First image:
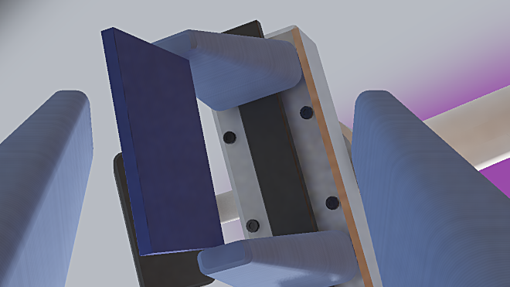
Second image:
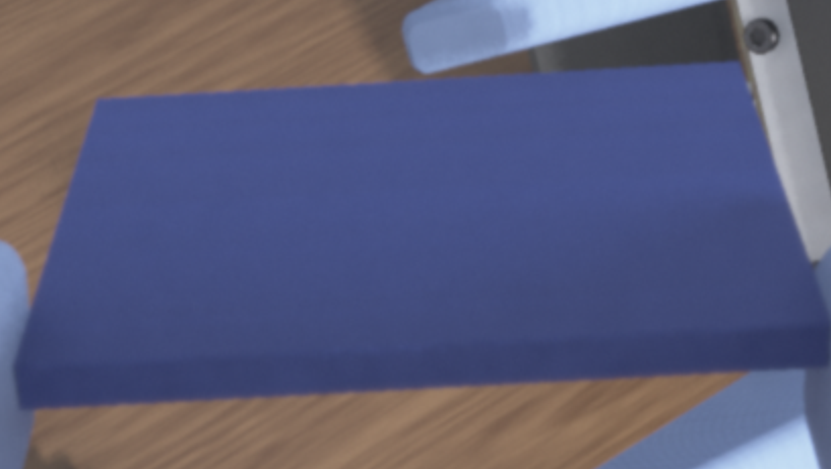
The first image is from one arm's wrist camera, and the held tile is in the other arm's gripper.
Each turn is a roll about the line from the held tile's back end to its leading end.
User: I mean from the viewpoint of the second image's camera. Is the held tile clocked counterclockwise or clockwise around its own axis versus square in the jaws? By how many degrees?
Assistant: counterclockwise, 4°
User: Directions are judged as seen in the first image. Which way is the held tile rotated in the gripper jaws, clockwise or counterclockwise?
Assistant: clockwise
